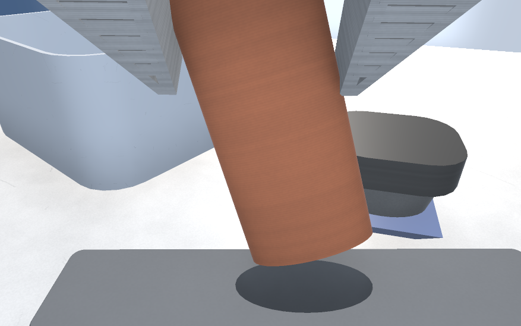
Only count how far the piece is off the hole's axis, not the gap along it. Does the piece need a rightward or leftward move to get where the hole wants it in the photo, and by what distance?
Leftward, 1.1 mm
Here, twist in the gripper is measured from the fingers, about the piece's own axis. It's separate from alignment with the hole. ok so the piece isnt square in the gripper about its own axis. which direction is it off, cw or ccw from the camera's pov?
cw
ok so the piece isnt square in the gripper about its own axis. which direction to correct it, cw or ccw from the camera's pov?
ccw
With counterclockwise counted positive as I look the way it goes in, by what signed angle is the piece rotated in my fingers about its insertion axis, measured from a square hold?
-2°
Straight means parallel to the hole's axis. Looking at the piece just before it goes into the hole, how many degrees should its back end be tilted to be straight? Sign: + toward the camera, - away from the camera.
+9°
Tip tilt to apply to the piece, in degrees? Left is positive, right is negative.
+19°
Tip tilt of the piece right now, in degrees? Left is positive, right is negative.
-19°
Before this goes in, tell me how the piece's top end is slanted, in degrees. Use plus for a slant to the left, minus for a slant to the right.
+19°
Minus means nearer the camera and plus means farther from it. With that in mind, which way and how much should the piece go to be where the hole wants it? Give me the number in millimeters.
-8.9 mm
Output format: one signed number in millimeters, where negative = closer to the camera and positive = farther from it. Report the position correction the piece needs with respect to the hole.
-8.9
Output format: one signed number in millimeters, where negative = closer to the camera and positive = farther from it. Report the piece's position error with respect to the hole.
8.9
